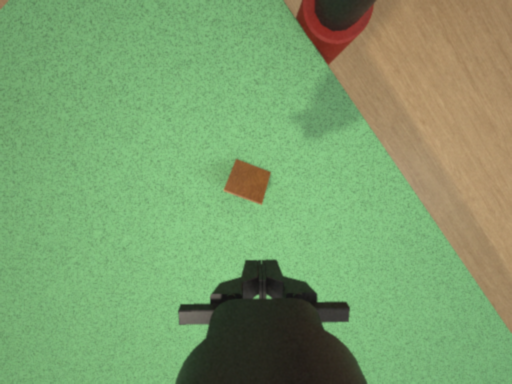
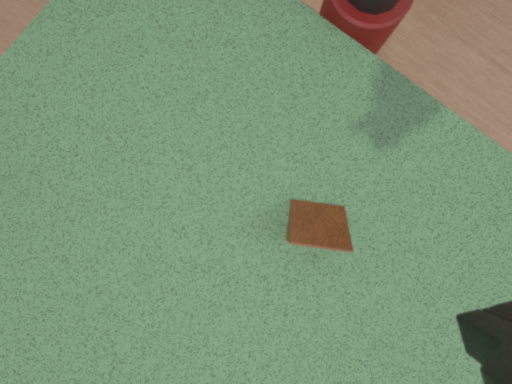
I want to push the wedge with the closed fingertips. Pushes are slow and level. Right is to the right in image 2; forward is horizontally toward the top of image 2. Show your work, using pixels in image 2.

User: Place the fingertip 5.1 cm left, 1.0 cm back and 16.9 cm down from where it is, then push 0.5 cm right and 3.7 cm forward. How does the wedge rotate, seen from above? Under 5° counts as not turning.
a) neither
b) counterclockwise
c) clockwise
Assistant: Center of mass: [317, 229]
Path: [288, 267] to [293, 226]
Looking along the push, its line passes 2.6 cm left of the center of mass.
Pushing on the left turns it clockwise.
Answer: c
